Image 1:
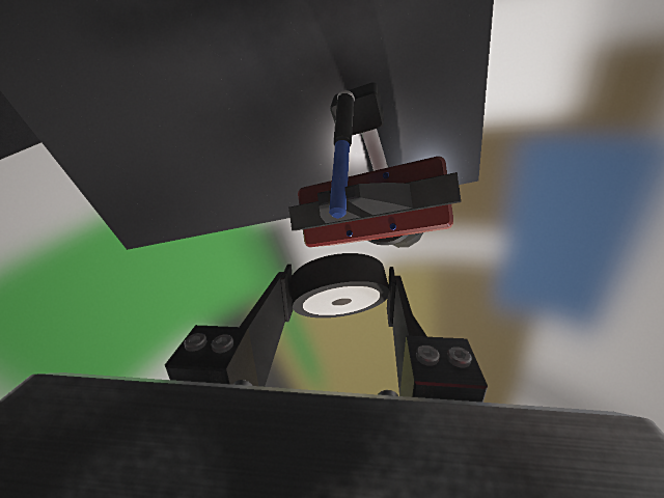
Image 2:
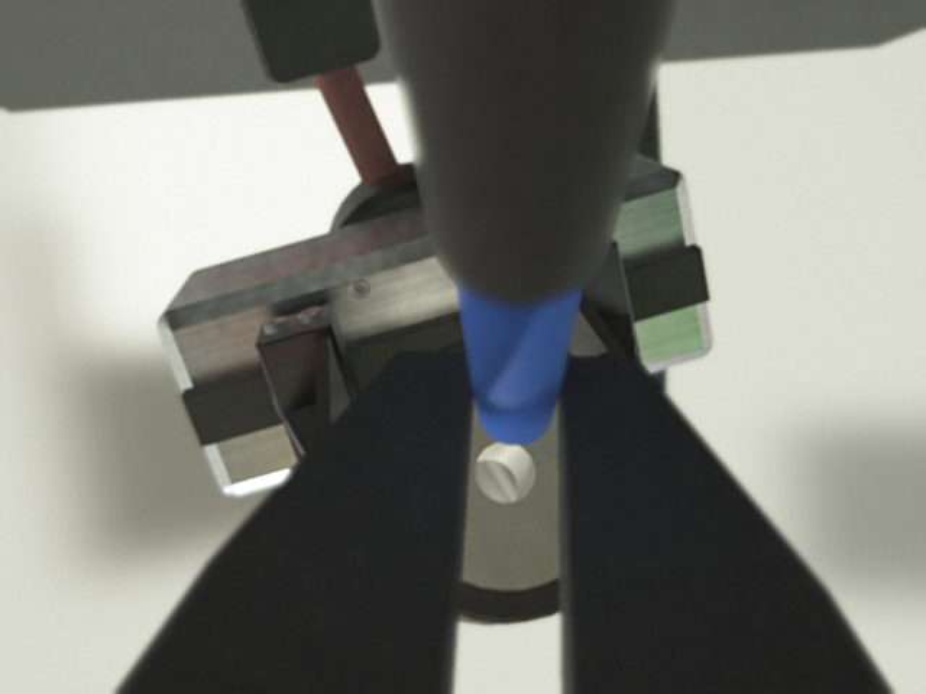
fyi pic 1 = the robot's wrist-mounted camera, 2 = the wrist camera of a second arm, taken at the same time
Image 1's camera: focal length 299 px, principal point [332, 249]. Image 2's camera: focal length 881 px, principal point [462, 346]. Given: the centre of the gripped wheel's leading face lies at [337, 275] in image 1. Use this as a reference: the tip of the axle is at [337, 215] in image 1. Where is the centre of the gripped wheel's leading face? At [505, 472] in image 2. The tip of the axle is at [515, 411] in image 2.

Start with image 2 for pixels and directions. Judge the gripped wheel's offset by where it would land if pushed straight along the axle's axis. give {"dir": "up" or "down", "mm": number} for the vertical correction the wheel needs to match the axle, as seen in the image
{"dir": "up", "mm": 2}
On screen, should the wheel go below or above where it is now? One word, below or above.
above
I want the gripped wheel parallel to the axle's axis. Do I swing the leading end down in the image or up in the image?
Down
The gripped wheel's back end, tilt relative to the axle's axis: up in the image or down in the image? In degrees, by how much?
Down, 2.3°
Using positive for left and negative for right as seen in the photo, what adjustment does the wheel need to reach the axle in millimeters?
-1 mm
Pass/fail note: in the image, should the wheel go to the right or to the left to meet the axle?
To the right
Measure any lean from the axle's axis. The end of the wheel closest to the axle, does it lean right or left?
It leans right.
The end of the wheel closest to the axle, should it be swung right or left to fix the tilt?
It should be swung left.
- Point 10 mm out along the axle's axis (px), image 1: [336, 231]
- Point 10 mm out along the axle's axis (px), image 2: [514, 427]
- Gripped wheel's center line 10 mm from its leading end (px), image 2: [494, 483]
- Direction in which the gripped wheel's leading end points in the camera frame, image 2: [0.15, -0.32, -0.93]
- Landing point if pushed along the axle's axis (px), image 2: [504, 429]
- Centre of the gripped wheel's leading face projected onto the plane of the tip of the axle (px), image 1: [341, 217]
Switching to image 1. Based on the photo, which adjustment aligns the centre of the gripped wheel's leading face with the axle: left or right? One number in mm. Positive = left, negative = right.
2
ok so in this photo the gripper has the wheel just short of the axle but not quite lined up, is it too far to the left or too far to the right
too far to the right
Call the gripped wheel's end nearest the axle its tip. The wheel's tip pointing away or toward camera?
away
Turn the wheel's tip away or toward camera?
toward
